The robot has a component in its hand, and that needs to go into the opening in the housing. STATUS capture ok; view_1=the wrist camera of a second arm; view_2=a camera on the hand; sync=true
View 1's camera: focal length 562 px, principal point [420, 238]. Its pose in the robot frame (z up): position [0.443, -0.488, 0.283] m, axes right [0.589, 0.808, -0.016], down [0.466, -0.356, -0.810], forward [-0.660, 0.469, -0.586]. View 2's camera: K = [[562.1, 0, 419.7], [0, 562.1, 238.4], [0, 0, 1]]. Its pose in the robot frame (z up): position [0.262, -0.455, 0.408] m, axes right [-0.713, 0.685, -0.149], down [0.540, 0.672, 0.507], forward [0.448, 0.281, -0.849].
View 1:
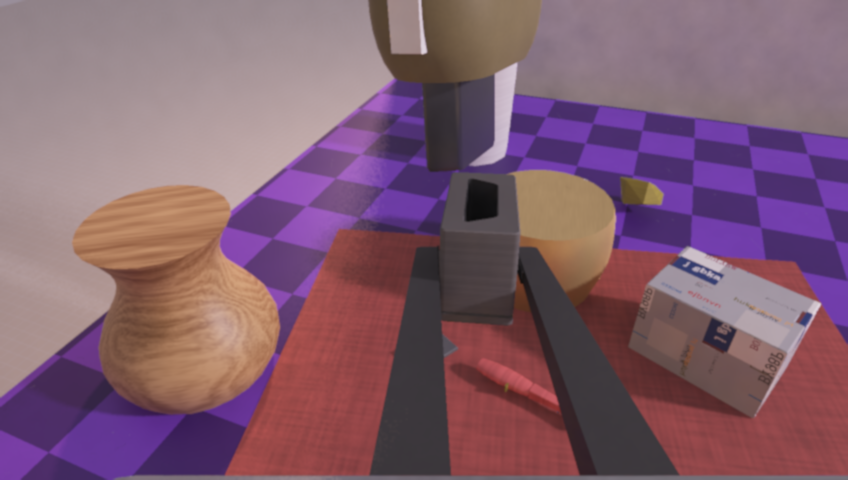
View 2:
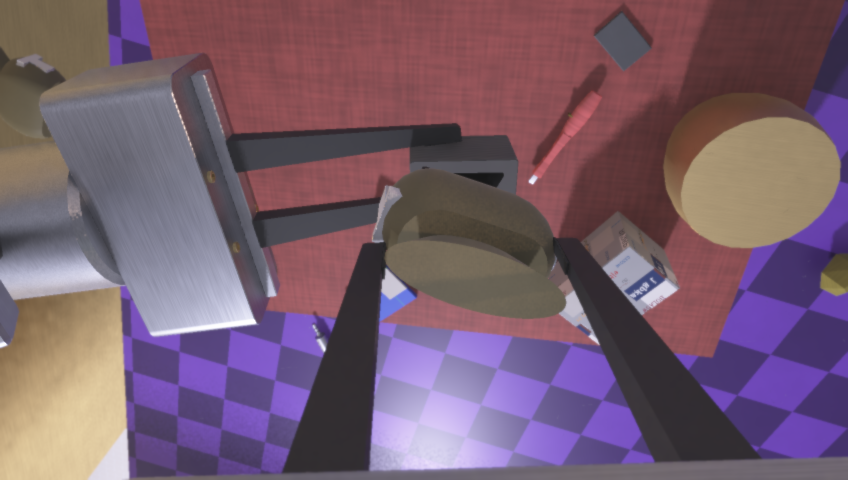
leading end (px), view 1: [465, 155]
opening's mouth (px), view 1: [481, 198]
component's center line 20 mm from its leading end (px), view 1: [463, 81]
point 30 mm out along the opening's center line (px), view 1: [487, 94]
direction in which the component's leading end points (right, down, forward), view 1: [0.06, 0.90, 0.43]
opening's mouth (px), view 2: [463, 183]
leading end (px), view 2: [457, 187]
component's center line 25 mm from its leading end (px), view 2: [463, 214]
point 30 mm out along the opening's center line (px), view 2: [470, 218]
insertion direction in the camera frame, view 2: [-0.02, -0.51, 0.86]
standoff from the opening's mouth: 13.9 mm
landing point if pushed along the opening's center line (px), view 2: [454, 172]
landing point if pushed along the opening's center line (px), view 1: [464, 202]

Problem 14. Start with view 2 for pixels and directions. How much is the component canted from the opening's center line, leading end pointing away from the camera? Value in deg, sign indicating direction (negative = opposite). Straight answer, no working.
3

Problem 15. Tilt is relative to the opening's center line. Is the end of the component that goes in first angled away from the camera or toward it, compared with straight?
away

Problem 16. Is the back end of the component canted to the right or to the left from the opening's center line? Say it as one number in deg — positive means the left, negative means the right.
-1

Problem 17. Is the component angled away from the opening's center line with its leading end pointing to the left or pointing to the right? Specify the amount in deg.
1 deg left

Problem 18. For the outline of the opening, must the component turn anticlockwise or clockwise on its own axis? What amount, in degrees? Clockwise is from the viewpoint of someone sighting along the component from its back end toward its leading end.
21 deg anticlockwise

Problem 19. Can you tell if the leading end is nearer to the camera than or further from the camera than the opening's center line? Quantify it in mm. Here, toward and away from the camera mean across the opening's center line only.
5.6 mm nearer

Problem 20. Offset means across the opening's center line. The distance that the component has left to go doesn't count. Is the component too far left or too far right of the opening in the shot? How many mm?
Left, 2.7 mm

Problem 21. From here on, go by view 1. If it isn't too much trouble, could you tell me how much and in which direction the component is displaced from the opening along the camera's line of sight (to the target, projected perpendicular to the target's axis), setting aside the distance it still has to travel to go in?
3.6 mm toward the camera
